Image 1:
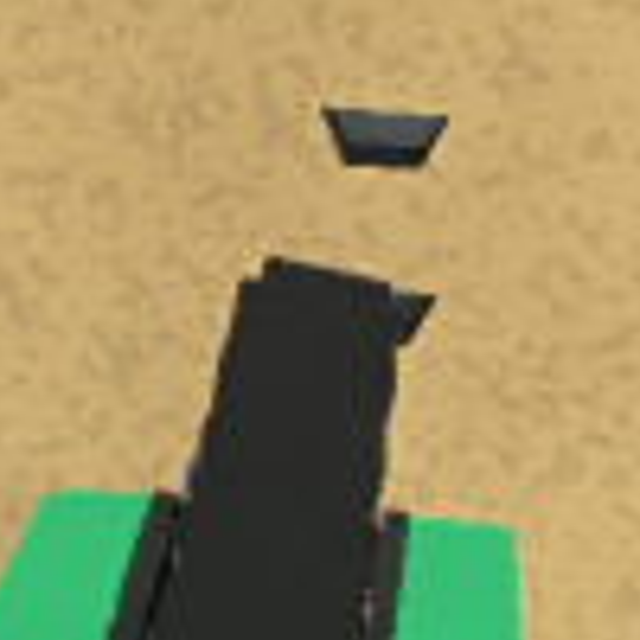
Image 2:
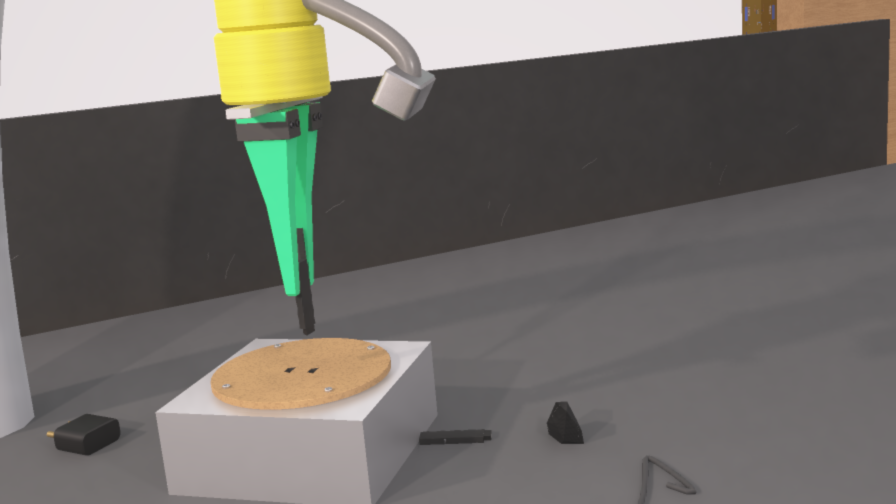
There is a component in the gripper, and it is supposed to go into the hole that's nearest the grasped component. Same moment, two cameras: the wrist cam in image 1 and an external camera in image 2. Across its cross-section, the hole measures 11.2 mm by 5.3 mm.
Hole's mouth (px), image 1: (383, 139)
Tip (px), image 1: (323, 290)
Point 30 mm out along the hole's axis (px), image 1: (350, 310)
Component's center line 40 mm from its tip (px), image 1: (263, 609)
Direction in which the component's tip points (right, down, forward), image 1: [0.07, -0.52, 0.85]
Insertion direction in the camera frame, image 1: [0.08, -0.51, 0.85]
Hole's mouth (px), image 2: (312, 370)
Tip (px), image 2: (308, 333)
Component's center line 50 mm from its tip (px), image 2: (299, 261)
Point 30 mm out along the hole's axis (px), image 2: (307, 328)
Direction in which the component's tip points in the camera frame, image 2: [0.09, 0.96, 0.25]
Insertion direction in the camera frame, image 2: [0.08, 0.97, 0.24]
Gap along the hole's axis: 25.8 mm
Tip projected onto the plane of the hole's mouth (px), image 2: (312, 369)
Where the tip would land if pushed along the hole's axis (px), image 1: (354, 147)
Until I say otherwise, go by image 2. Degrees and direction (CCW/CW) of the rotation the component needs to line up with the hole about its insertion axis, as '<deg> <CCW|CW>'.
10 CCW
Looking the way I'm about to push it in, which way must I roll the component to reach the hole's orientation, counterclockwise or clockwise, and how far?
Counterclockwise, 10°.
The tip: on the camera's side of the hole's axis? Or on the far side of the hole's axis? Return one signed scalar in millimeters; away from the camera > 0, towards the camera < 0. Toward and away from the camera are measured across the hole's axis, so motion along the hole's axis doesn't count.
2.6
